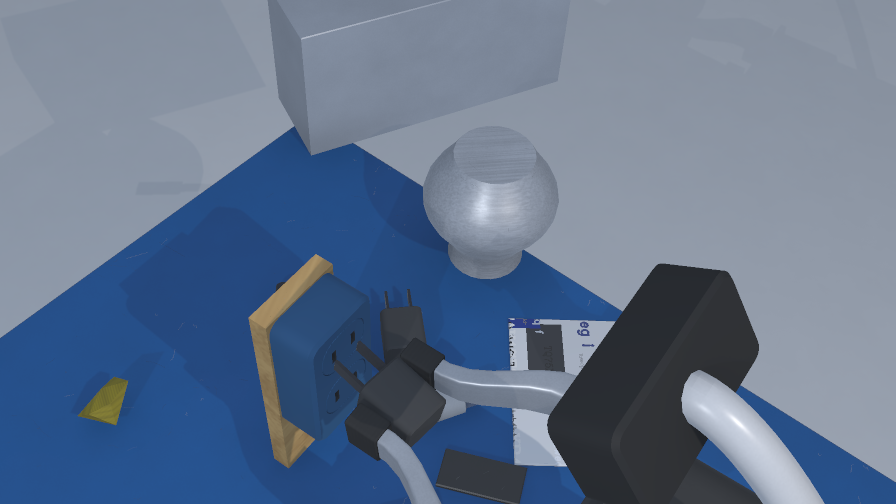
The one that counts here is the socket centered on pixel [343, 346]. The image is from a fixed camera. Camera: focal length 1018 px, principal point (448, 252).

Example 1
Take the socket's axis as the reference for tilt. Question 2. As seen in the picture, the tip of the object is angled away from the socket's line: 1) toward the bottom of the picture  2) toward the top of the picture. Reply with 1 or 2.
2
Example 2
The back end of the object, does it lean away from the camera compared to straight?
Yes
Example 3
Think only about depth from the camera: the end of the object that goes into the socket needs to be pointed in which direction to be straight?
Away from the camera
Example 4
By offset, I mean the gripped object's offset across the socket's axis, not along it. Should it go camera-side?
No.
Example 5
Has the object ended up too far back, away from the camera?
No
